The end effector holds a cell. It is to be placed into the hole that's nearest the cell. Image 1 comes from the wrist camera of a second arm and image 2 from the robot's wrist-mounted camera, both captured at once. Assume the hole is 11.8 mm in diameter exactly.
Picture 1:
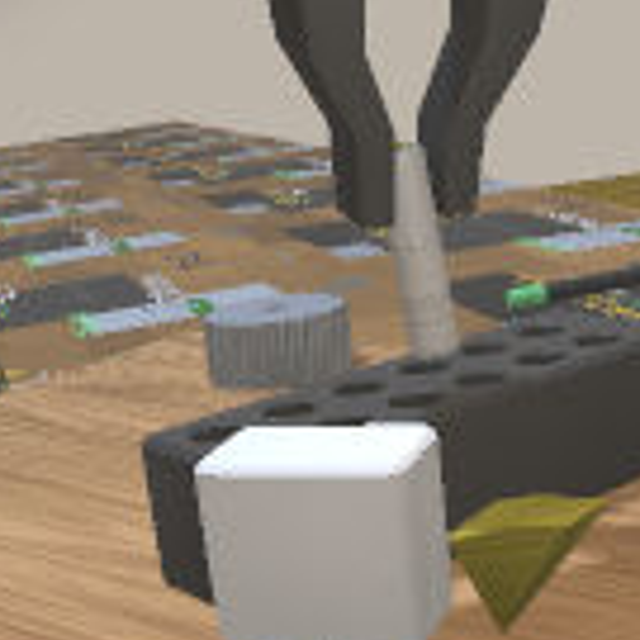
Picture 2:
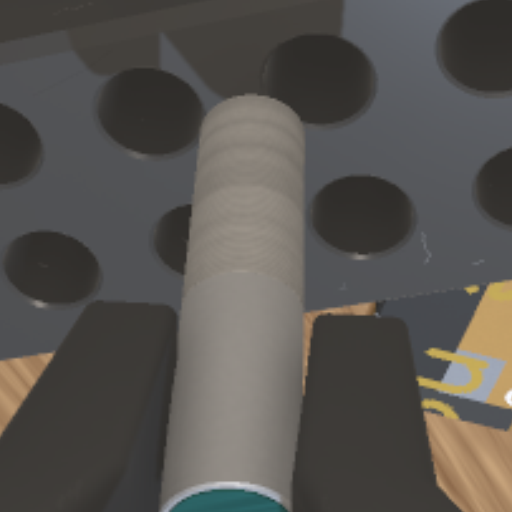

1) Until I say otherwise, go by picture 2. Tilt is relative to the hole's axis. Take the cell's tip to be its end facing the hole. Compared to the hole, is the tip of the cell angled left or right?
Left.

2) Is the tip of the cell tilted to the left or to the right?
The tip is tilted to the left.

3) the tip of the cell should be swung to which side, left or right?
right

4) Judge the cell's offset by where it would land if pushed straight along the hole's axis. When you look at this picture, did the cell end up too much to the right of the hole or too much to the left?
left

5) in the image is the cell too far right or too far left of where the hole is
too far left

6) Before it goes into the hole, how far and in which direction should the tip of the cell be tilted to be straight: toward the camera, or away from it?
3.6° away from the camera

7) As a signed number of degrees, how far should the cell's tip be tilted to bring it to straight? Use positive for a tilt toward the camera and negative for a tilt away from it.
-3.6°

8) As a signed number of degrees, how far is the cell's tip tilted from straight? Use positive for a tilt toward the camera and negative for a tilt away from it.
+3.6°

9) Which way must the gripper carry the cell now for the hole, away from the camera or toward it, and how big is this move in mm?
Toward the camera, 0.9 mm.

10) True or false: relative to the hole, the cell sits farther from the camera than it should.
True
